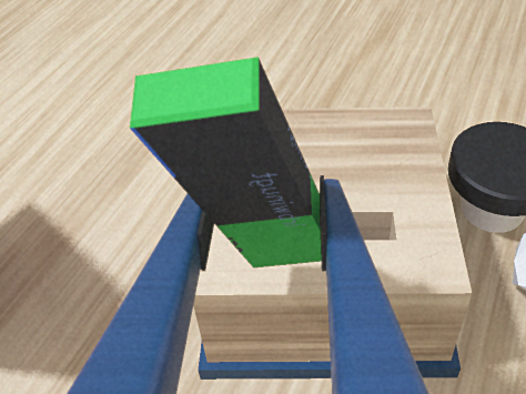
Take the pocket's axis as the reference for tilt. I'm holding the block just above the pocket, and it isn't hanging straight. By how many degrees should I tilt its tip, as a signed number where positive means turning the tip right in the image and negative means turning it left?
-10°
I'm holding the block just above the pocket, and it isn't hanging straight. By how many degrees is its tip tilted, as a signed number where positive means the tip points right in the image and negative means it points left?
10°
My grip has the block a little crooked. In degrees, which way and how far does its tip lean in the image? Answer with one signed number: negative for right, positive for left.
-10°
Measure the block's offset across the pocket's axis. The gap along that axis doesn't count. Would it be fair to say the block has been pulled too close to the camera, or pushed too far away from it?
pulled
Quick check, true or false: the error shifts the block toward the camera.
True
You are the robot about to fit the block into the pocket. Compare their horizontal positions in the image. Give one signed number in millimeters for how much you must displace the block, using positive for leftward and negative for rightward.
-17.3 mm
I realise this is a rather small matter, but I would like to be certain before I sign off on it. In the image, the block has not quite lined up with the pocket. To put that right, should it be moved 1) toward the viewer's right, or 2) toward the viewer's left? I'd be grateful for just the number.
1
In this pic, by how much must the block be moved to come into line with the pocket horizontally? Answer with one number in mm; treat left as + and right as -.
-17.3 mm
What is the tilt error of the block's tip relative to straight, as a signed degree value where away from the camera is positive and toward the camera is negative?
+17°
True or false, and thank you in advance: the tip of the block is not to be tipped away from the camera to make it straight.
True
